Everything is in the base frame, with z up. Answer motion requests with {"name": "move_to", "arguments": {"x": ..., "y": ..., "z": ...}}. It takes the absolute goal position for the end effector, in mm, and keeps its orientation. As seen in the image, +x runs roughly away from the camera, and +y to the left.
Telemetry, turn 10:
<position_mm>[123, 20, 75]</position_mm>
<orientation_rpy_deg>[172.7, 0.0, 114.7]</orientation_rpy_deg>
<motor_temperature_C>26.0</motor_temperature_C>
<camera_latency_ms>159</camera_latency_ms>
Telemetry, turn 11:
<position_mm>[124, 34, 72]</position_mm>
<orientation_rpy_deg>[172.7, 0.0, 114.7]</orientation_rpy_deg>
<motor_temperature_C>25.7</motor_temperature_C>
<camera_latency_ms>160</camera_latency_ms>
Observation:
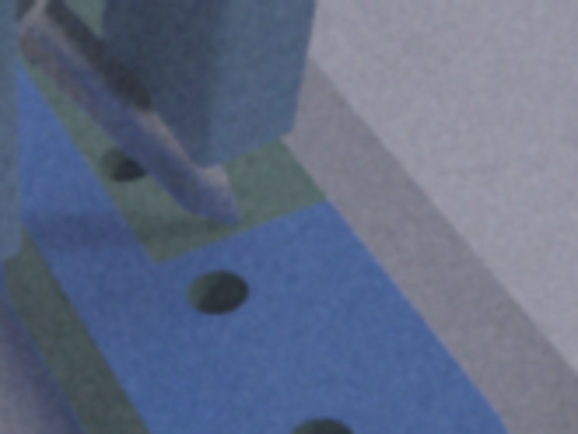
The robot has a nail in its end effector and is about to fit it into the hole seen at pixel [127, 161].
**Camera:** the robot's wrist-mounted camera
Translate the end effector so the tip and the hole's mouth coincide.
{"name": "move_to", "arguments": {"x": 135, "y": 44, "z": 72}}
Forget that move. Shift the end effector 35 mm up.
{"name": "move_to", "arguments": {"x": 124, "y": 34, "z": 107}}
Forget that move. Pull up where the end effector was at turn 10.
[123, 20, 75]
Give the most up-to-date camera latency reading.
160 ms
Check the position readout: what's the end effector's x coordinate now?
124 mm
